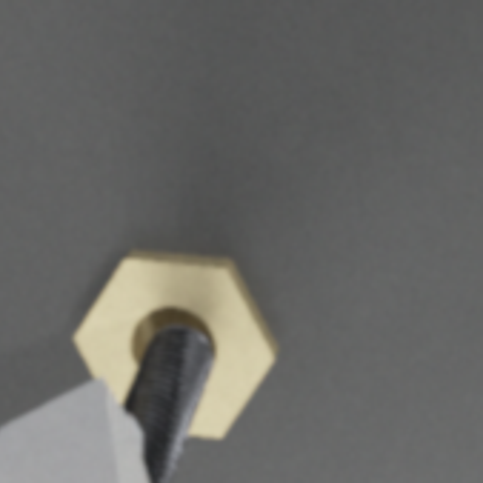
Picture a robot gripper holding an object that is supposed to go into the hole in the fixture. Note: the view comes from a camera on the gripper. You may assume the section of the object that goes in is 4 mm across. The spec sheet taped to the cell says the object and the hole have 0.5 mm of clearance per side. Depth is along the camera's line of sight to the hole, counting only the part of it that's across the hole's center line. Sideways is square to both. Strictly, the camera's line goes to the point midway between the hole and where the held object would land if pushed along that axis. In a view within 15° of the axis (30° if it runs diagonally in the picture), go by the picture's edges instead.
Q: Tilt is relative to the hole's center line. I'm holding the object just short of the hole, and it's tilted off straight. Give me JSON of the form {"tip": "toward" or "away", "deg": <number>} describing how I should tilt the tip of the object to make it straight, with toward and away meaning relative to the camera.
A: {"tip": "away", "deg": 10}

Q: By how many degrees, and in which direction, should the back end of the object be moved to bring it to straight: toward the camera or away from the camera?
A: 10°, toward the camera

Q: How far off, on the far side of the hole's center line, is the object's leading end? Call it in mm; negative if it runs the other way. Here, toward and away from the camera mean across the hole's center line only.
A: -1

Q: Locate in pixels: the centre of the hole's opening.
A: (173, 348)

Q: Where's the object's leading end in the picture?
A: (181, 353)

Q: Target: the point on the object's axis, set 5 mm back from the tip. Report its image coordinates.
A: (160, 403)

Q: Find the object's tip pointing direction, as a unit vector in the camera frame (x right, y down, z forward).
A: [0.21, -0.32, 0.92]

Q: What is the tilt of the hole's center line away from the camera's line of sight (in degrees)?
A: 25°

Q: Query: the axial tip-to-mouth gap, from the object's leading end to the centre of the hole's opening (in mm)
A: 2 mm

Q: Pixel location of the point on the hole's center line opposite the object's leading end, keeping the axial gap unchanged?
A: (165, 363)

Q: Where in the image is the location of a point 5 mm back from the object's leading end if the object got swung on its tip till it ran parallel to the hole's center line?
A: (162, 389)

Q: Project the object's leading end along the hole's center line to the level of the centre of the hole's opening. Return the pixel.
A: (189, 338)

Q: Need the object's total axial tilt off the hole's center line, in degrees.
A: 10°
